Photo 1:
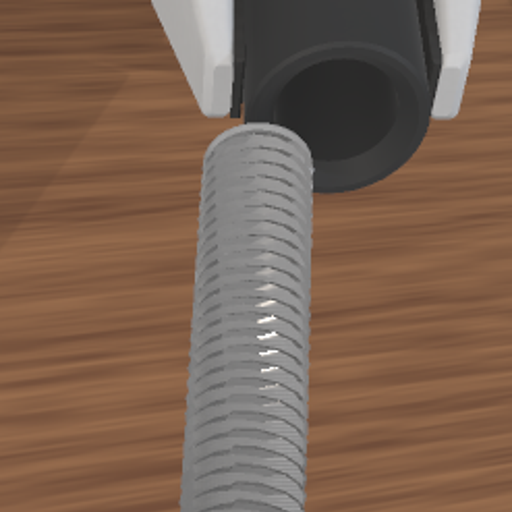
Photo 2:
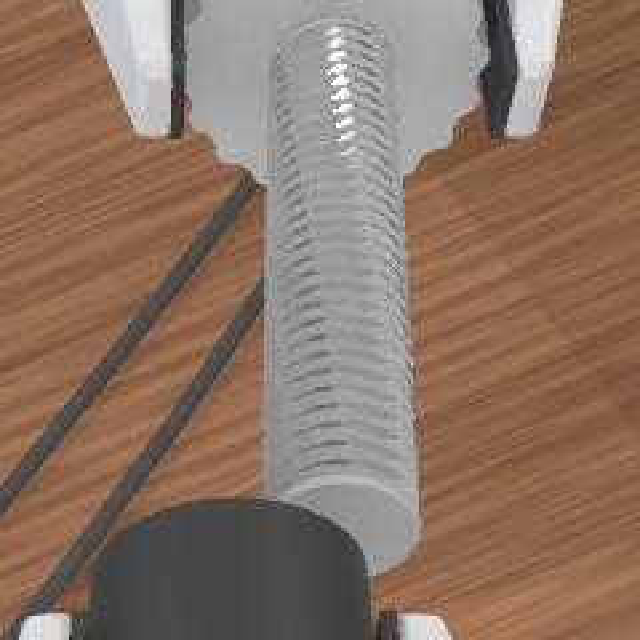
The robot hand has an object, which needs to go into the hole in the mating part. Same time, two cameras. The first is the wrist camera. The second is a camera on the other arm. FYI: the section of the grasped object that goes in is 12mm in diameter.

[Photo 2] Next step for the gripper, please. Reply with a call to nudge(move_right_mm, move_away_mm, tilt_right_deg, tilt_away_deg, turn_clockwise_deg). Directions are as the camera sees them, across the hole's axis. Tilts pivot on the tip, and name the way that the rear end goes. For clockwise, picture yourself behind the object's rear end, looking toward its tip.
nudge(-8.5, -2.1, -3, -6, 0)
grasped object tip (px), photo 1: x=257, y=161
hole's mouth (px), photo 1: x=337, y=124
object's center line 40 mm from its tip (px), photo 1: x=243, y=479
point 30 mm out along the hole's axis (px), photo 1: x=356, y=331
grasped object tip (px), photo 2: x=341, y=534
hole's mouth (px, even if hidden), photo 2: x=227, y=578
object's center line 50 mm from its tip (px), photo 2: x=332, y=120
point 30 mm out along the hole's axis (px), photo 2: x=214, y=273
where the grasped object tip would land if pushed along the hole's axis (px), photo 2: x=345, y=587
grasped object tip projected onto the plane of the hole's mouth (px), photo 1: x=256, y=131
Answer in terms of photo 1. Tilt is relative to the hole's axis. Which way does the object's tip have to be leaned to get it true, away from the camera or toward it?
Away
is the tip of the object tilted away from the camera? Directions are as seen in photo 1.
no
